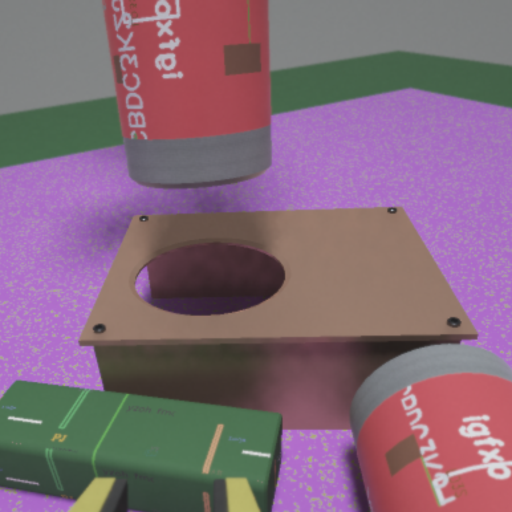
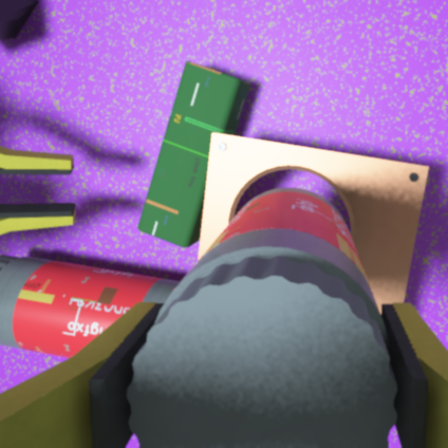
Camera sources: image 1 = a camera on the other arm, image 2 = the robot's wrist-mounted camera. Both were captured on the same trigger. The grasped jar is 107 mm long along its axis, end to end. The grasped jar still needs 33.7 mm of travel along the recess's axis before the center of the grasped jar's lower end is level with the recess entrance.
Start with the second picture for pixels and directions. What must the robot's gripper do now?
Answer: Tilt the grasped jar's tail end 8° to the left, pivoting on its leading end. Shift the grasped jar 5.7 mm to the left. Then guide it straight in.
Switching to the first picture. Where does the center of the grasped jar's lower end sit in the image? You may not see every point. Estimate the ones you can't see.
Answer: [200, 174]
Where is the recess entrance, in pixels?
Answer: [209, 272]
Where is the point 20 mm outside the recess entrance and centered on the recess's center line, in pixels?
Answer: [205, 219]
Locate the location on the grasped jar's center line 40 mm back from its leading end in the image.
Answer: [188, 33]
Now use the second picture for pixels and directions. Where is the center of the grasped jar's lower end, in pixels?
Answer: [289, 247]
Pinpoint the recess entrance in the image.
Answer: [290, 229]
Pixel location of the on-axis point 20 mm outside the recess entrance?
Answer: [282, 239]
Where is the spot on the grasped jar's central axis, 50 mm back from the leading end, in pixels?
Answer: [282, 291]
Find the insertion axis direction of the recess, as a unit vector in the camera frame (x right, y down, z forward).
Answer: [0.12, -0.14, 0.98]
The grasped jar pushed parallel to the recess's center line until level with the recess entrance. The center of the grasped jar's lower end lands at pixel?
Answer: [302, 228]
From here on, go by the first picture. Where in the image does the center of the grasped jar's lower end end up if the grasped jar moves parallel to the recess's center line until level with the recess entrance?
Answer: [207, 265]
